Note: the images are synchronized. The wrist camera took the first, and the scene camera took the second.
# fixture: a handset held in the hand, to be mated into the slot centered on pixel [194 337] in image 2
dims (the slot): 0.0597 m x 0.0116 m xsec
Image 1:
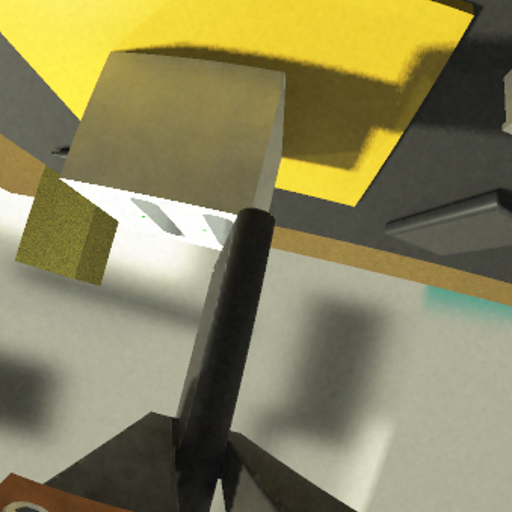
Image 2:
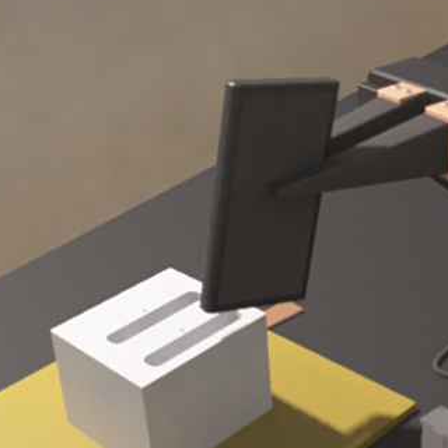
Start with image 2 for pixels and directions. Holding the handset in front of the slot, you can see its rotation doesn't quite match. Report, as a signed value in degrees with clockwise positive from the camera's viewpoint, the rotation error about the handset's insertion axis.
+12.7 degrees
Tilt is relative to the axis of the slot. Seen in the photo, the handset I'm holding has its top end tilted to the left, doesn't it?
No
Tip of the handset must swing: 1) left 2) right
2
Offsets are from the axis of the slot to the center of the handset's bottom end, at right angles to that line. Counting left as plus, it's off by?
-29.7 mm
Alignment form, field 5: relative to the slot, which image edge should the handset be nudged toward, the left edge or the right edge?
Left edge
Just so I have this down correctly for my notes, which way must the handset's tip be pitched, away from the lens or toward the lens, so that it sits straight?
Away
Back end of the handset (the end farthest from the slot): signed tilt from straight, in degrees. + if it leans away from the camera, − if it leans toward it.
6.3°
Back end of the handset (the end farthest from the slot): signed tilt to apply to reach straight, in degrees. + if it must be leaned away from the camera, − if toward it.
-6.3°
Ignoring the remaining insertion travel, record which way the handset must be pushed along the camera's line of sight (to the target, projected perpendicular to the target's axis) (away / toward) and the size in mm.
Toward, 12.2 mm
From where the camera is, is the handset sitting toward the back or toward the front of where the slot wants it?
back
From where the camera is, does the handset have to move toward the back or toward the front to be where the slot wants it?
front
